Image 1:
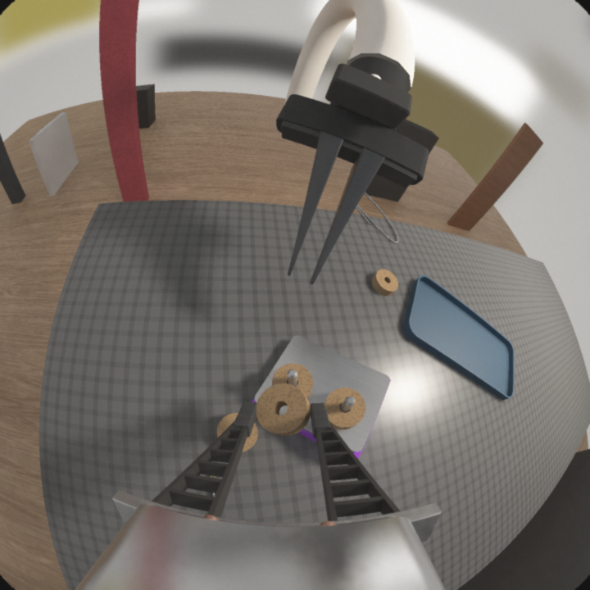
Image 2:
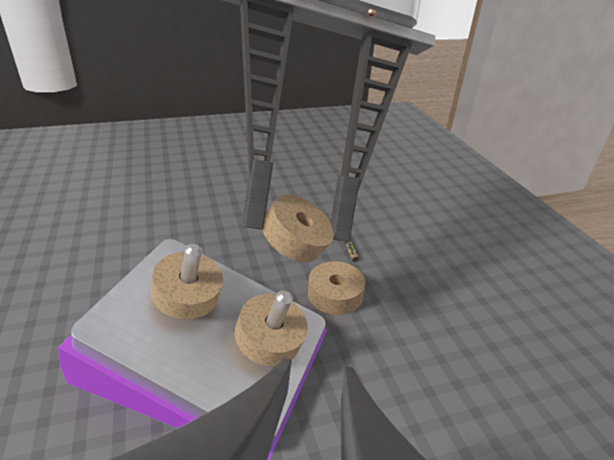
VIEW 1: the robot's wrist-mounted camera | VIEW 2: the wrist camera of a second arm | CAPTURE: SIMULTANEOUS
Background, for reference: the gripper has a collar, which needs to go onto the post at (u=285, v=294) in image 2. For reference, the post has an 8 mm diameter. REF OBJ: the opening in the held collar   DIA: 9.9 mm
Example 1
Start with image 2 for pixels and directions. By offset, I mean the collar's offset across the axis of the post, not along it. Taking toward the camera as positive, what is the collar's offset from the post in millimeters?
-32.4 mm

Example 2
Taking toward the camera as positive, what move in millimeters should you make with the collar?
32.4 mm

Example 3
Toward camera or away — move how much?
32.4 mm toward the camera.

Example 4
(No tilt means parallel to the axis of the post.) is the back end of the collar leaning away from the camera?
yes

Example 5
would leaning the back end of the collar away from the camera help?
no

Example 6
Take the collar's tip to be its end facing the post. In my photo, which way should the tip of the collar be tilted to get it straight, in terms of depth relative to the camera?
Away from the camera

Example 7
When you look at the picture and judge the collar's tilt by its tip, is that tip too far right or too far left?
The tip is too far left.
